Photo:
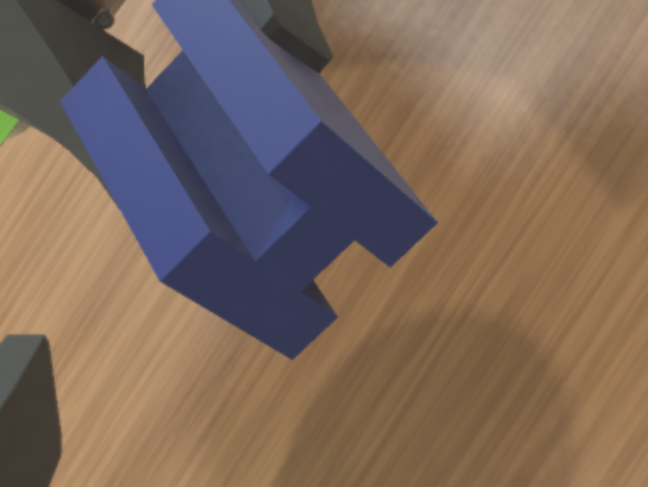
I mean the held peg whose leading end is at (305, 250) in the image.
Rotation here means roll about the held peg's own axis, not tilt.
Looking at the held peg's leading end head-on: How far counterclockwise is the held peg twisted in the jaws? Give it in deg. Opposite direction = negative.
-7

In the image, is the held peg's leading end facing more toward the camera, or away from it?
Toward

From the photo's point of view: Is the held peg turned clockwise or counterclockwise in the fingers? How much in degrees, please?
Clockwise, 7°
